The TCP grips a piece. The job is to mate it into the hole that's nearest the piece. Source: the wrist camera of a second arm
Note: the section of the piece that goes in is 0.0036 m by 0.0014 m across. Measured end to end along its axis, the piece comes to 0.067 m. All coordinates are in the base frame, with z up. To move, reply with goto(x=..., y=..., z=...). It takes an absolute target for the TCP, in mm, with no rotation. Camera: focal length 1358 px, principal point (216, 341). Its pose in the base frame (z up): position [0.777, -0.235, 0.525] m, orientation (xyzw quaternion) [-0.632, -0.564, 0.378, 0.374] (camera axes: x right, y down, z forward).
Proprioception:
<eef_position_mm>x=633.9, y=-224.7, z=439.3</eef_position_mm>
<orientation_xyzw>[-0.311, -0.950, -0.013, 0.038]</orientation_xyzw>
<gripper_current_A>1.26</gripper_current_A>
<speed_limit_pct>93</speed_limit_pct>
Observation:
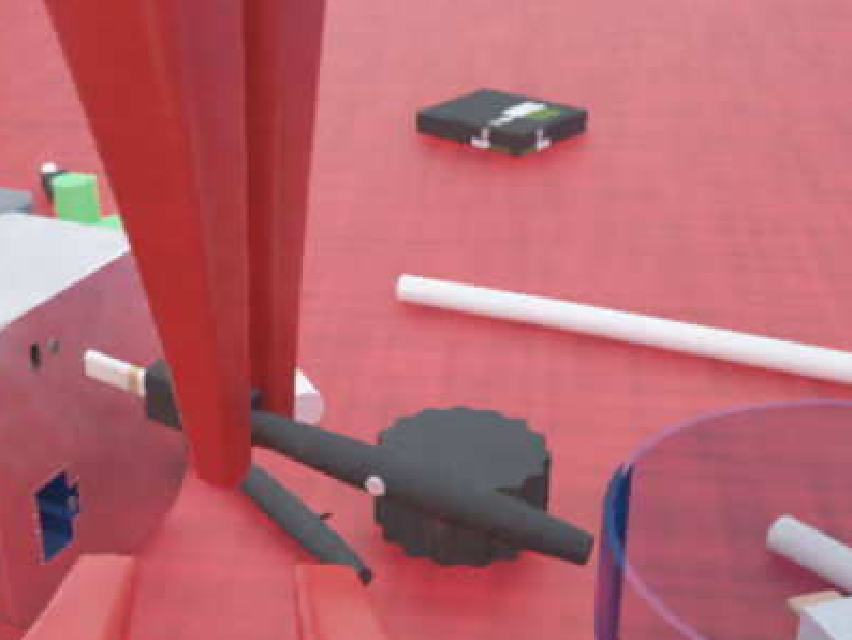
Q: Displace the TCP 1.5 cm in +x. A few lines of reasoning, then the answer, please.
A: Now at x=633.9, y=-224.7, z=439.3
Move by x=15.0, y=0.0, z=0.0
x: 633.9 + 15.0 = 648.9
y: -224.7 + 0.0 = -224.7
z: 439.3 + 0.0 = 439.3
=> goto(x=648.9, y=-224.7, z=439.3)

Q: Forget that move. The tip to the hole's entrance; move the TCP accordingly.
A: goto(x=628.7, y=-231.9, z=438.2)
